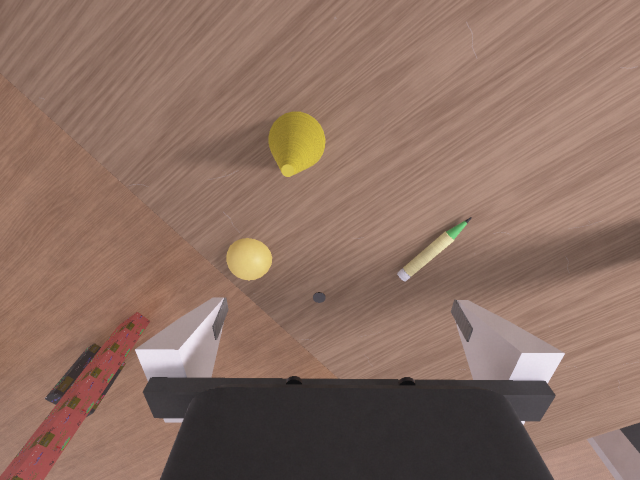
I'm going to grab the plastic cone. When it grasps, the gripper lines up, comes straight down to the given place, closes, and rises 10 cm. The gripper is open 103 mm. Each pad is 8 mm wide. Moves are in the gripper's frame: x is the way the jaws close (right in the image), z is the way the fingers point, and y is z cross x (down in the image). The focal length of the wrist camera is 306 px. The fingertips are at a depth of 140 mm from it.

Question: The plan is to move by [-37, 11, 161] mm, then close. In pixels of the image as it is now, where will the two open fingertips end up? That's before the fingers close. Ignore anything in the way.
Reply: [235, 196] and [345, 197]

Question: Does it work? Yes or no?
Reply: No

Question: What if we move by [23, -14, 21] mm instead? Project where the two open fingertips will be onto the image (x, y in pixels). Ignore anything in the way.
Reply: [280, 253] and [487, 255]

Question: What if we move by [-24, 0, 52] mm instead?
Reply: [211, 245] and [380, 246]
